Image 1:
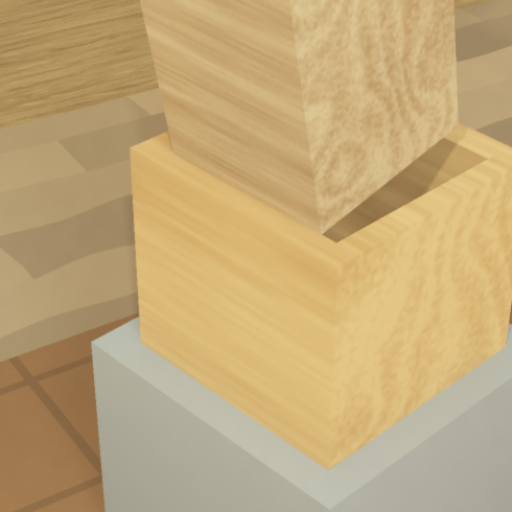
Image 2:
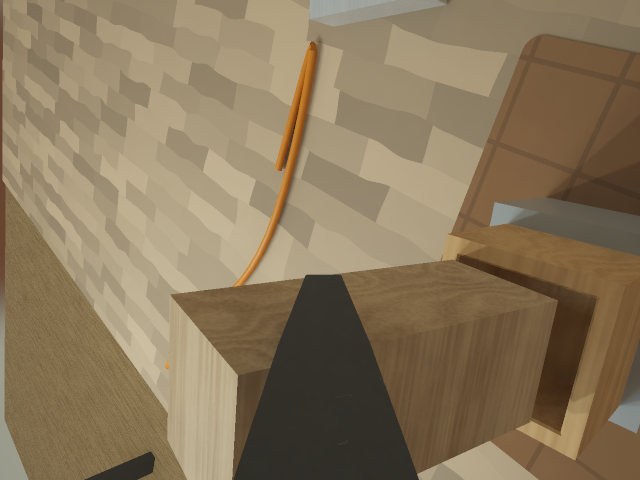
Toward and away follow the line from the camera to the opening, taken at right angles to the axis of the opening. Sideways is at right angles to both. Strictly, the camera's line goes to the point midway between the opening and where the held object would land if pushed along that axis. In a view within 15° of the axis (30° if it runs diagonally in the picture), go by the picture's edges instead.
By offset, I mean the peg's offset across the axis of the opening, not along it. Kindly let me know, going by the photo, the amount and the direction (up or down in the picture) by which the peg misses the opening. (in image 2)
Up, 3.6 mm
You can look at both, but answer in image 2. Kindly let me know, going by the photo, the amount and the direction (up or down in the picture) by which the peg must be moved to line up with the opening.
Down, 3.6 mm
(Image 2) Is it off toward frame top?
Yes
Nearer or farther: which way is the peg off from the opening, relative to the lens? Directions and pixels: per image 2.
Farther
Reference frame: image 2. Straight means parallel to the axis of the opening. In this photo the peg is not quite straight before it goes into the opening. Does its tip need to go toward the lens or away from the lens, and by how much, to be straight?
Away from the lens, 8°
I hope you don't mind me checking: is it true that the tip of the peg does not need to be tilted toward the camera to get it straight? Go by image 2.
Yes
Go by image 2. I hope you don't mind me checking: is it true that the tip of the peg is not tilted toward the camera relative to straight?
No
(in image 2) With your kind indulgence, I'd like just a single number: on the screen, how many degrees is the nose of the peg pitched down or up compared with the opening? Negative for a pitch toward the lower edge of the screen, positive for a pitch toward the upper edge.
-8°
